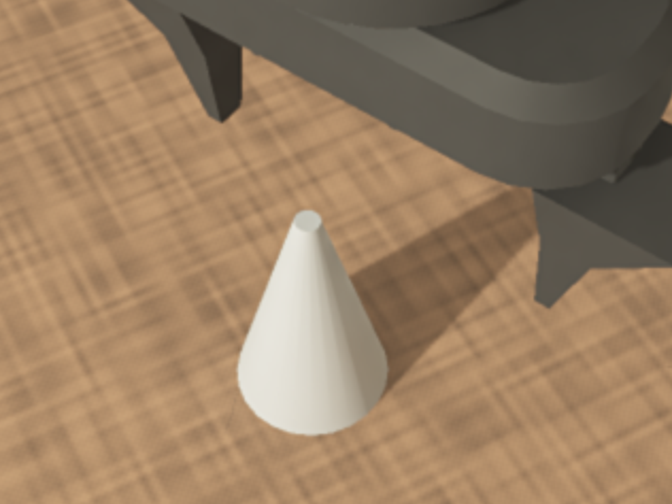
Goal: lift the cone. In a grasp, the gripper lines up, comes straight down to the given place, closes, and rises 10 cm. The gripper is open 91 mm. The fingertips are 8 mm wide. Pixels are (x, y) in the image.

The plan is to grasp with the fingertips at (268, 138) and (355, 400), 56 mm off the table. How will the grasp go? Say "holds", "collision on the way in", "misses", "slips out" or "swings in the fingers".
holds
